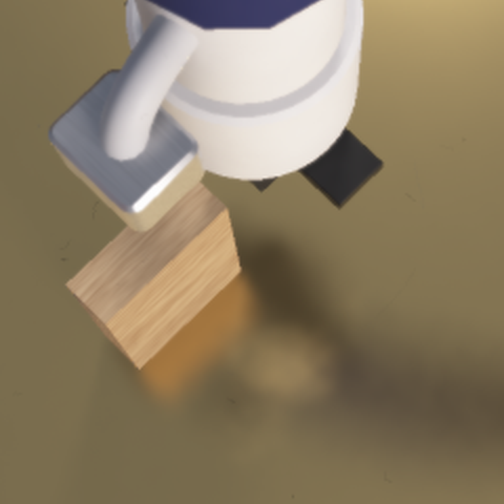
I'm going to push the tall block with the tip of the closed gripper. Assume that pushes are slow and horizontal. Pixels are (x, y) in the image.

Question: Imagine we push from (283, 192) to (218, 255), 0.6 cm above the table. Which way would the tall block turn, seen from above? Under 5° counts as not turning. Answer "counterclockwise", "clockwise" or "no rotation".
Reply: no rotation
